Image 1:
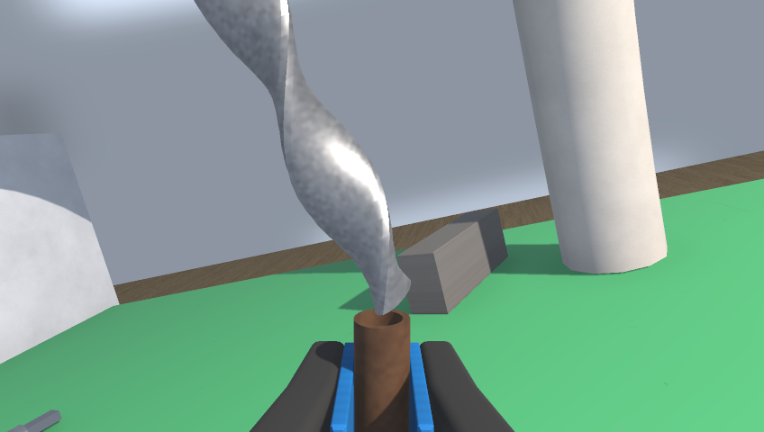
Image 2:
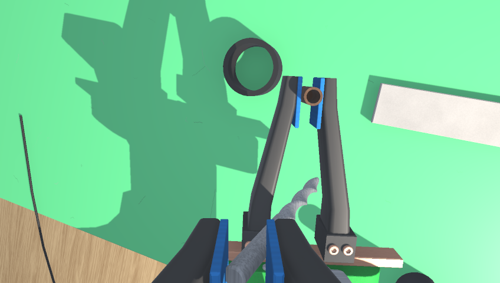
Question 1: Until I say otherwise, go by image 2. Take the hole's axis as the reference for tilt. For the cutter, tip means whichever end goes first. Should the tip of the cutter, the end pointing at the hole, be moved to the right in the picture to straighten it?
No
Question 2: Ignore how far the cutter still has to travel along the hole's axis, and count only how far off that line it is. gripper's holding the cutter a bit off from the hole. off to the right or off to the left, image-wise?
to the left
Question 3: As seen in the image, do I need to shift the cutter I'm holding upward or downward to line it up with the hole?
upward
